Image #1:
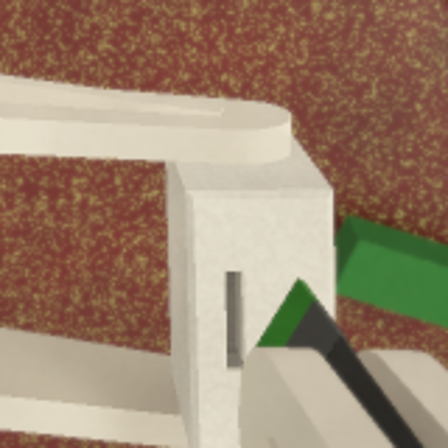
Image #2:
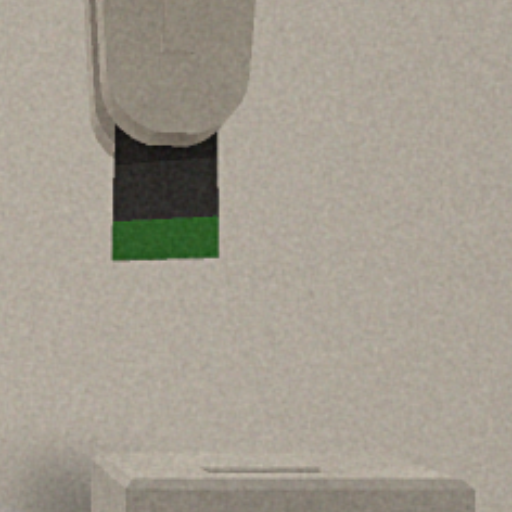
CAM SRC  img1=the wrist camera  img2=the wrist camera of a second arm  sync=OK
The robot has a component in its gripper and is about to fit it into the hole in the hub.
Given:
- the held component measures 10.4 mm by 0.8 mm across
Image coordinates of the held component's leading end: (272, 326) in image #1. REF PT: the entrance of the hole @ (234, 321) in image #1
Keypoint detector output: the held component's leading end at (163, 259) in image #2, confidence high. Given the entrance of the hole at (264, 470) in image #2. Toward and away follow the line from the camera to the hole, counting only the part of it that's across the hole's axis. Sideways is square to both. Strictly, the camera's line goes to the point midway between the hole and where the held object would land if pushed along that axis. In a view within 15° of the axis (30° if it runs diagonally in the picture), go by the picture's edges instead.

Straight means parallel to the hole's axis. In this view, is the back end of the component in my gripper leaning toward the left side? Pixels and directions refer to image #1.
No
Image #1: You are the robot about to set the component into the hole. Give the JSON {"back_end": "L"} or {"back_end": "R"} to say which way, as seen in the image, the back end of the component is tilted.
{"back_end": "R"}
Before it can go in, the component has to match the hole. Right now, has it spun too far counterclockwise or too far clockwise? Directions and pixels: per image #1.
clockwise
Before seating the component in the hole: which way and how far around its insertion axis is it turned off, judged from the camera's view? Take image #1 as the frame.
clockwise 31°
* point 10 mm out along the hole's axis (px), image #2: (261, 366)
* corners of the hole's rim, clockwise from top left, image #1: (225, 272), (241, 272), (243, 369), (227, 369)
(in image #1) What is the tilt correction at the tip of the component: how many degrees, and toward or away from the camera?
6° away from the camera
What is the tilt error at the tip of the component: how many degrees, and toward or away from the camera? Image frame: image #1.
6° toward the camera
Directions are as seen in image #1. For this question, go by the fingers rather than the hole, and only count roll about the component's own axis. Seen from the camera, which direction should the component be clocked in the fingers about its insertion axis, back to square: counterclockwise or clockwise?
counterclockwise
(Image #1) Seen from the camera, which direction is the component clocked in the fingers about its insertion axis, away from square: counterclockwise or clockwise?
clockwise
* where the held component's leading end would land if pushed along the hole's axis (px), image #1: (234, 239)
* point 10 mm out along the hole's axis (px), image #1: (251, 366)
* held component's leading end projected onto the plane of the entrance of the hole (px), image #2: (167, 469)
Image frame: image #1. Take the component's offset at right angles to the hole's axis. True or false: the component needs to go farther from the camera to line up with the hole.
True
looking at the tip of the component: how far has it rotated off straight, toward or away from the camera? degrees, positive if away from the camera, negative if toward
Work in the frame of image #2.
-8°
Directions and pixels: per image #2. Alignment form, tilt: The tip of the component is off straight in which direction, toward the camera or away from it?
The tip is off straight by 8° toward the camera.
